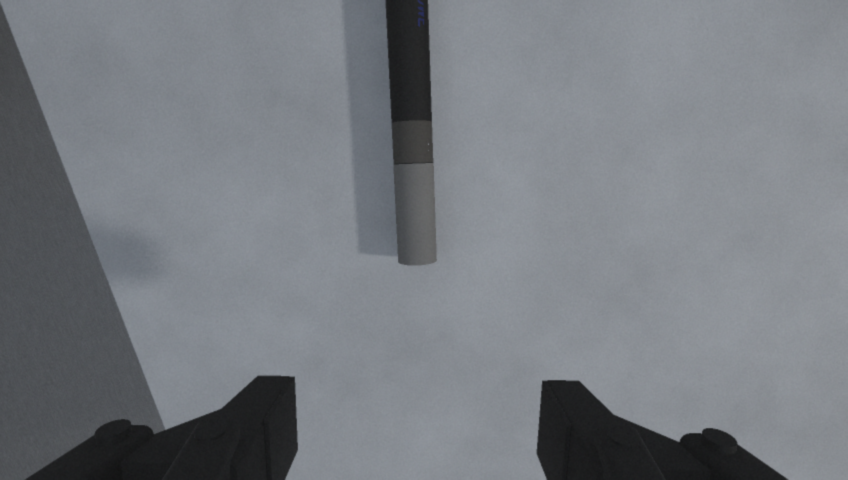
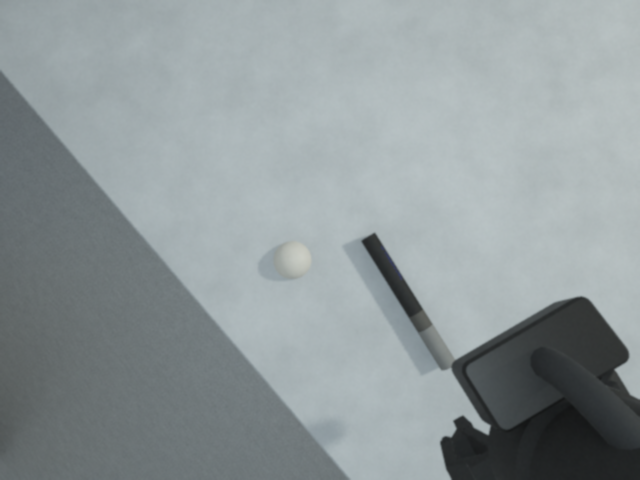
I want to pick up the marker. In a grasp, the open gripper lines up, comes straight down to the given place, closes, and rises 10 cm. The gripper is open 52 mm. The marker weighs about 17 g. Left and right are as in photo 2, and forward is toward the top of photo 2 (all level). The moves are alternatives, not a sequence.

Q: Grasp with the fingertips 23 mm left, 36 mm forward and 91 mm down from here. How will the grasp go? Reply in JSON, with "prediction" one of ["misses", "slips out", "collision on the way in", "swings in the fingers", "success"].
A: {"prediction": "success"}

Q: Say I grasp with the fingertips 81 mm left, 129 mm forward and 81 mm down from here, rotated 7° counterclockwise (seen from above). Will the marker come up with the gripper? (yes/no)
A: no

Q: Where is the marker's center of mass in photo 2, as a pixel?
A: (407, 300)

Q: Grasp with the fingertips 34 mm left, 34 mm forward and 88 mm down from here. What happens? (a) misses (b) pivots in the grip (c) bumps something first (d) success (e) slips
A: d

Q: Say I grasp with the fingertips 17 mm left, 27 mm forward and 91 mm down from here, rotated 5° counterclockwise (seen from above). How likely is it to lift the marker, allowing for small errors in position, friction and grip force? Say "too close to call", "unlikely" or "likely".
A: likely

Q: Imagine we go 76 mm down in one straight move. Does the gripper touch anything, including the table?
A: No

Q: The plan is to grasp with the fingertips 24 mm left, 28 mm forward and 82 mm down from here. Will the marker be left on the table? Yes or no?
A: Yes

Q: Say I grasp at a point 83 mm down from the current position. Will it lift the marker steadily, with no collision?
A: No.

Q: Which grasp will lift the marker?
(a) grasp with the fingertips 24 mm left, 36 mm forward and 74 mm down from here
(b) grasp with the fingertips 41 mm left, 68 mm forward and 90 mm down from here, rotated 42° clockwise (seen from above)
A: (b)

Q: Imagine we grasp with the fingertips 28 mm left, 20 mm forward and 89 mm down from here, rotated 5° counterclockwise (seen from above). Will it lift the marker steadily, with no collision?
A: Yes
